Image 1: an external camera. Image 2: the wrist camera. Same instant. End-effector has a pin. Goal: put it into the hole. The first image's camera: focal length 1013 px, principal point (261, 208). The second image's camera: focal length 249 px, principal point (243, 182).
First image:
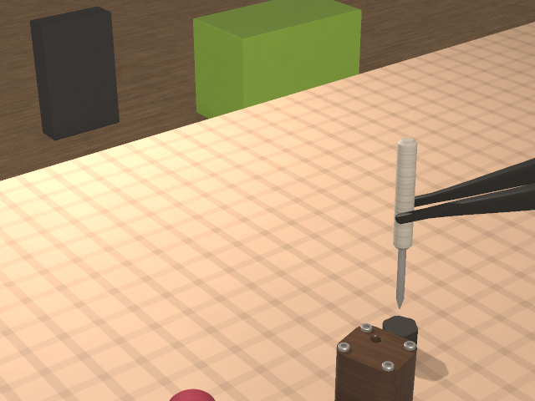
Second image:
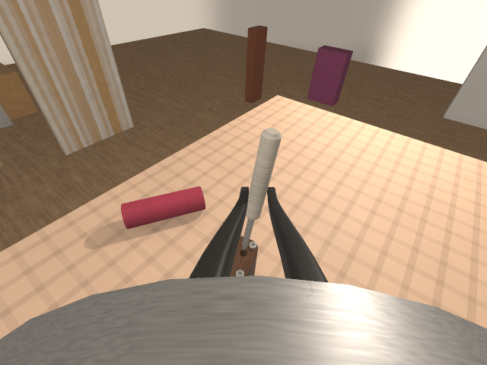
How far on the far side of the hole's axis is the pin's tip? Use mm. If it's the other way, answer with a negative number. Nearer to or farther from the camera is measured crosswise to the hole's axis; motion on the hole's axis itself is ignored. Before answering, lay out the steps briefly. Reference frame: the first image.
The first image: tip at (399, 308), hole at (376, 338)
The second image: tip at (243, 249), hole at (243, 252)
Let g be the gap along the axis, d the offset away from the first image's camera, and s the offset to the right in the first image
s ≈ 12.2 mm
In the first image it looks 17.9 mm out along the axis: 0.82 g + 0.58 d - 0.01 s = 17.9
In the second image it looks 0.1 mm across the axis (right is positive): 0.98 d + 0.18 s = 0.1
Solving: g = 23.5 mm, d = -2.1 mm
Final answer: -2.1
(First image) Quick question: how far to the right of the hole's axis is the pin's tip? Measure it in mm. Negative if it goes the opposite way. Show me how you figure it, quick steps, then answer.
Tip at (399, 308), hole at (376, 338)
Gap along the axis ≈ 23.5 mm
Pushed straight in, it lands at (397, 342)
Its miss has a component of 21.2 px to the right
Scale that way ≈ 1.73 px/mm
Offset = 21.2 / 1.73 = 12.3 mm
Final answer: +12.3
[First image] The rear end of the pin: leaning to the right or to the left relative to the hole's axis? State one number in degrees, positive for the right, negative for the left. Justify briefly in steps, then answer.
Tip at (399, 308)
50 mm back along its center line: (403, 228)
If it were straight, that would be at (405, 232)
The difference has a component of 1.9 px to the left
At about 1.84 px/mm, that's 1.9 / 1.84 = 1.0 mm
Its rear end leans asin(1.0 / 50) = 1° that way, so its tip points to the right
Final answer: -1
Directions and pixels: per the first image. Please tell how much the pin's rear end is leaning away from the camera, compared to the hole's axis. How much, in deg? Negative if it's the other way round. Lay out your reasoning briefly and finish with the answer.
If it were straight, the pin would be seen about 56° from end-on
It's seen about 63° from end-on
Its rear end leans 63 - 56 = 7° further from the camera, so its tip points nearer to the camera
Final answer: +7
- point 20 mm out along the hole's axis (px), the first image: (377, 310)
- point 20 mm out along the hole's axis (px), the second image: (244, 238)
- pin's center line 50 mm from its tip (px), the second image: (255, 203)
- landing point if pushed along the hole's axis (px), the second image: (242, 265)
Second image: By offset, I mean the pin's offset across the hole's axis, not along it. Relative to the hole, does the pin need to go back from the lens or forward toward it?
Back from the lens, 12.4 mm.
